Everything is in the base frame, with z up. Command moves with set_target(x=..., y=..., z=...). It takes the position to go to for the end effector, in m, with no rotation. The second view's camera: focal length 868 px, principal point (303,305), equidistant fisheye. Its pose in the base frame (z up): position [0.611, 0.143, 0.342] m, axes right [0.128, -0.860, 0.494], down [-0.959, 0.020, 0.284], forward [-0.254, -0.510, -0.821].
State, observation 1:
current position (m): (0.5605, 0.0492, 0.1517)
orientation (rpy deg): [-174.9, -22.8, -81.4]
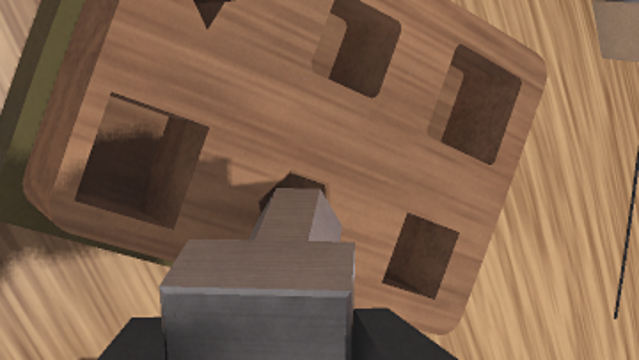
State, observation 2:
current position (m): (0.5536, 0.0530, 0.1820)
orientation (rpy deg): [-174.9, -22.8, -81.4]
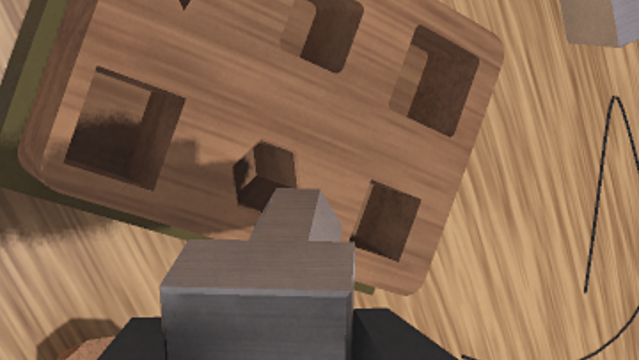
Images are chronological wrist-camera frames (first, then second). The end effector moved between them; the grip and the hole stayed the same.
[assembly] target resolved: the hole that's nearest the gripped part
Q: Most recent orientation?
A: [-174.9, -22.8, -81.4]
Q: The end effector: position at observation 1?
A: (0.5605, 0.0492, 0.1517)
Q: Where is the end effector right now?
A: (0.5536, 0.0530, 0.1820)
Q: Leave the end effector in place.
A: set_target(x=0.5536, y=0.0530, z=0.1820)
